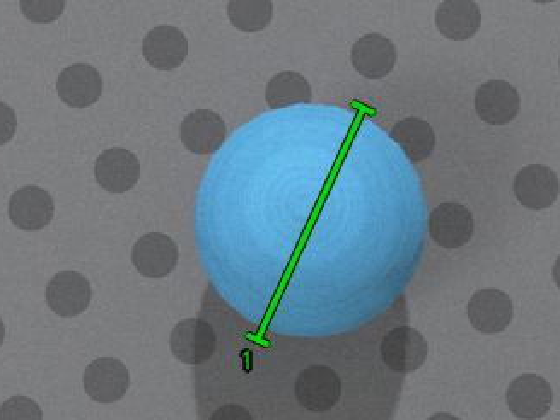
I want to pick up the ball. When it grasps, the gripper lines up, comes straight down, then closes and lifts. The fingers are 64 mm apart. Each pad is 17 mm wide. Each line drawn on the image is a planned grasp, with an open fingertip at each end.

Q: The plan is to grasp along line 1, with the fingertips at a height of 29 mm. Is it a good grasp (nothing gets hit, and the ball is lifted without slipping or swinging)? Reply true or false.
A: true
